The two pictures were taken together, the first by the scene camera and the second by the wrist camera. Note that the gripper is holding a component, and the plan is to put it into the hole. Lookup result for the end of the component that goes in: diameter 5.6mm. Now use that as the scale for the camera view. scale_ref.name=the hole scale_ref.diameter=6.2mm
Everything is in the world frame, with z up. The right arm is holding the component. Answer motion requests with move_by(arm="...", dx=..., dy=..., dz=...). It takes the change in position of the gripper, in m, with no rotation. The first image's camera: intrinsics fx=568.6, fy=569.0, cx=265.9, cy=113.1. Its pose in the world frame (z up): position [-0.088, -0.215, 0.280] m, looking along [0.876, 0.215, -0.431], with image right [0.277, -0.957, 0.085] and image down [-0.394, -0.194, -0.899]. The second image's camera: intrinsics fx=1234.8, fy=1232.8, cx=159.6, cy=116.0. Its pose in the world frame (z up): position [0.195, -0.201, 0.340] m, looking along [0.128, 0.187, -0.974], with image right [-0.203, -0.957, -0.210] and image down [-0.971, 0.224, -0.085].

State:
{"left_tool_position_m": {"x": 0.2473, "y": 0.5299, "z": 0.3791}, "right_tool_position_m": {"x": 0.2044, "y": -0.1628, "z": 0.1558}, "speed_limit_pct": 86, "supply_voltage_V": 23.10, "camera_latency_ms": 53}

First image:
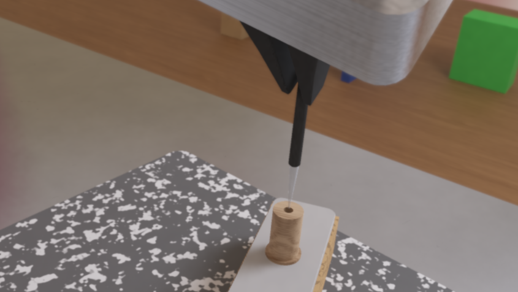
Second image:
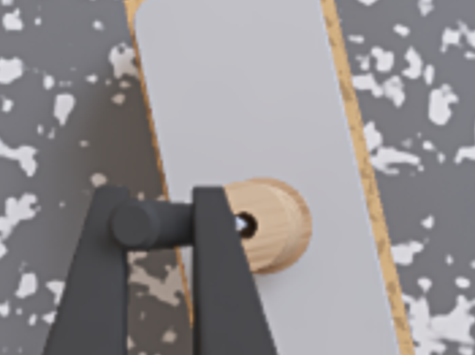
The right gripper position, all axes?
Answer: {"x": 0.2044, "y": -0.1628, "z": 0.1558}

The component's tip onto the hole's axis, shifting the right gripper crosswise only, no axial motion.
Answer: move_by(arm="right", dx=-0.0003, dy=0.0001, dz=0.0000)
